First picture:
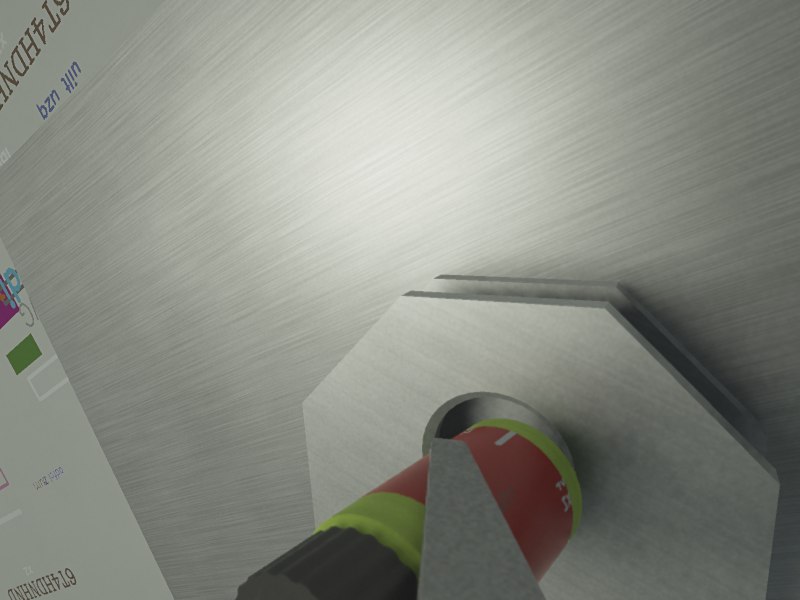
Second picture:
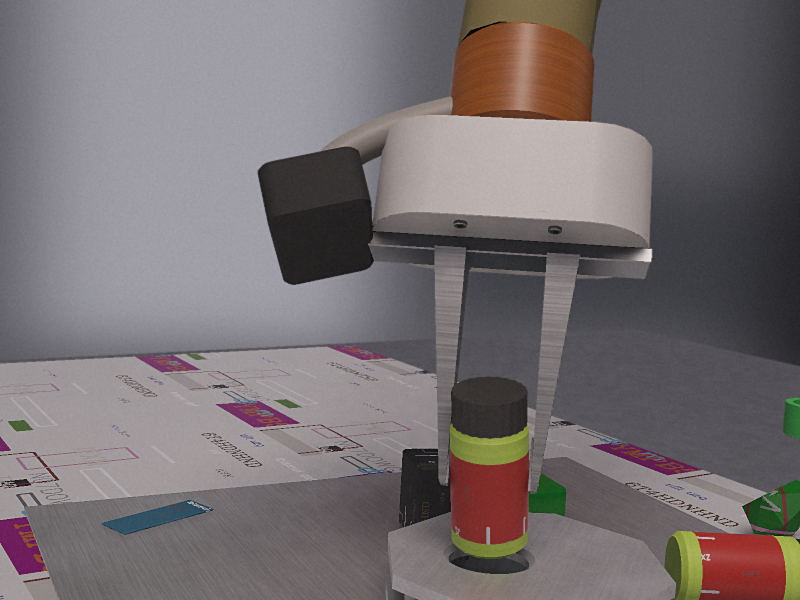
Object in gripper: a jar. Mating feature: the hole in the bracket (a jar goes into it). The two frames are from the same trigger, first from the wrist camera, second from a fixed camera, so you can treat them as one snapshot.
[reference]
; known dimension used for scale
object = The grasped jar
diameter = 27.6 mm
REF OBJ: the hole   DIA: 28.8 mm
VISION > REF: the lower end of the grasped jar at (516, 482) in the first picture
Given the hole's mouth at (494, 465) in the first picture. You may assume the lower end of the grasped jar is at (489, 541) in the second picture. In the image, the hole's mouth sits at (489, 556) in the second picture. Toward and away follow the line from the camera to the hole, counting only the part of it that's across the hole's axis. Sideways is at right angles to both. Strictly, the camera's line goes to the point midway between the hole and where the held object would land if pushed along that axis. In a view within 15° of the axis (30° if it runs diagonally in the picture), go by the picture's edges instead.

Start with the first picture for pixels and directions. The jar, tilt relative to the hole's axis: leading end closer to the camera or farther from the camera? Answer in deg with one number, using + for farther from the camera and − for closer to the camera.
0
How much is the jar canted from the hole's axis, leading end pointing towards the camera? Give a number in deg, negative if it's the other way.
0
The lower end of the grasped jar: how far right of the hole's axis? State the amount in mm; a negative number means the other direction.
5.4
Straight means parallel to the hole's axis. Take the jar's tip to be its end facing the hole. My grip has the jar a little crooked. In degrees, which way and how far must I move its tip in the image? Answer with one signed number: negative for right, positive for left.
11°
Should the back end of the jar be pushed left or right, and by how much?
Right, 11°
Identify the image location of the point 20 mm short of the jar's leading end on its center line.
(466, 528)
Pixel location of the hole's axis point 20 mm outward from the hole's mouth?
(460, 521)
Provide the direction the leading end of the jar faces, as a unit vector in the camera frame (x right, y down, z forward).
[0.60, -0.15, 0.79]
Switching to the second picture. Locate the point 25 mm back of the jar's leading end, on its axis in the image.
(489, 479)
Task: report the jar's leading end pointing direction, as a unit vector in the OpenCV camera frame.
[0.03, 0.95, 0.30]
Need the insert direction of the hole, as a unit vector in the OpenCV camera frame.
[-0.05, 0.99, 0.13]
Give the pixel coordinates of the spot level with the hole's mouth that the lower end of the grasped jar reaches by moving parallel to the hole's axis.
(489, 550)
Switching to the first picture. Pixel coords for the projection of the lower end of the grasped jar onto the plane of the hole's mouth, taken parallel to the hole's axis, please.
(520, 474)
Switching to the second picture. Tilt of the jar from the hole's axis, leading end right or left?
right
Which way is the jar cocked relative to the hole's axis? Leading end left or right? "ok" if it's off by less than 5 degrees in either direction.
ok
